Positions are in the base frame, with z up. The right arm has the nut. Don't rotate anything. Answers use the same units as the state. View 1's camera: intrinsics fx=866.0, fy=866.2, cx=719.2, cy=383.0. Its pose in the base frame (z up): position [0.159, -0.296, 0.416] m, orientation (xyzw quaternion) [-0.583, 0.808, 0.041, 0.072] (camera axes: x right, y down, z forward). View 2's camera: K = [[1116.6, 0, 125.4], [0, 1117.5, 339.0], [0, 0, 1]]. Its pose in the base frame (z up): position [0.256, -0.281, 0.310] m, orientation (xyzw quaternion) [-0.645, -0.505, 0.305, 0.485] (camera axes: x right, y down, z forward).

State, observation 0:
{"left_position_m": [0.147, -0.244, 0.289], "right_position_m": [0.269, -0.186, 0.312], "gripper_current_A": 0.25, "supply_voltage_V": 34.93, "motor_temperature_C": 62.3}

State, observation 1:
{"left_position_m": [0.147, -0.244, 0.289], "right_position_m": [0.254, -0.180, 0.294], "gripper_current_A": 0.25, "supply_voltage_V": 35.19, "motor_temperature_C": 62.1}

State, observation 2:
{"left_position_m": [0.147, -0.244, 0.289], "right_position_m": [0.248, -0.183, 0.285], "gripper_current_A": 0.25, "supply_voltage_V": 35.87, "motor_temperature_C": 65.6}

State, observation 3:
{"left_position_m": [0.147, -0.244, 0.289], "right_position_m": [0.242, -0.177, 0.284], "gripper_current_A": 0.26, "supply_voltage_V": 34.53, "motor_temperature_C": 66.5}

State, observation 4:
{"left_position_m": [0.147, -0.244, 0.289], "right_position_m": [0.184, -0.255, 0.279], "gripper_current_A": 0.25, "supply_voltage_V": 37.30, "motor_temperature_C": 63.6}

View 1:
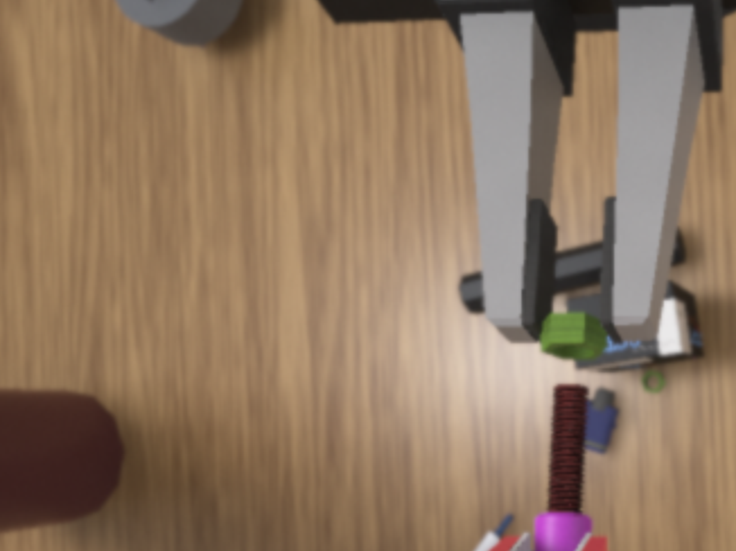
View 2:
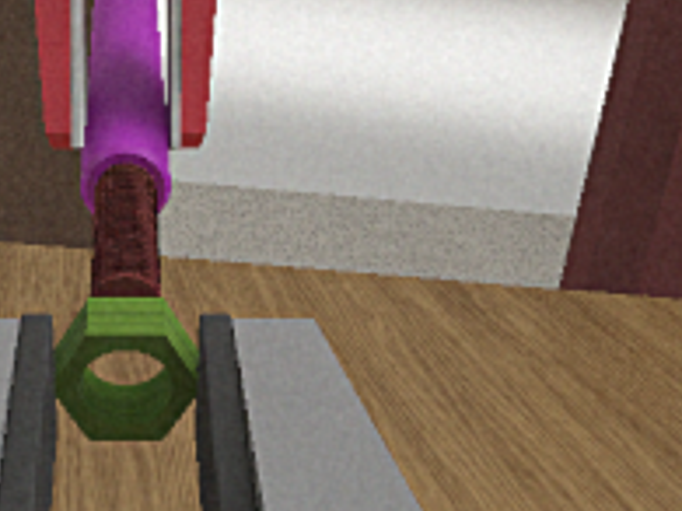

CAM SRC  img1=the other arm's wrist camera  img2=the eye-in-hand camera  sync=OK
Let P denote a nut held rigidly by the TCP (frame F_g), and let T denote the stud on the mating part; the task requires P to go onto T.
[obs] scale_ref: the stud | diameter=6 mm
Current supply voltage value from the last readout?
37.30 V

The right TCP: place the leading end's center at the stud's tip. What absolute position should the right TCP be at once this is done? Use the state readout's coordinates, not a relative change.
[0.178, -0.253, 0.280]

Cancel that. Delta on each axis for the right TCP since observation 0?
[-0.085, -0.069, -0.033]

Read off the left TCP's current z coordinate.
0.289 m
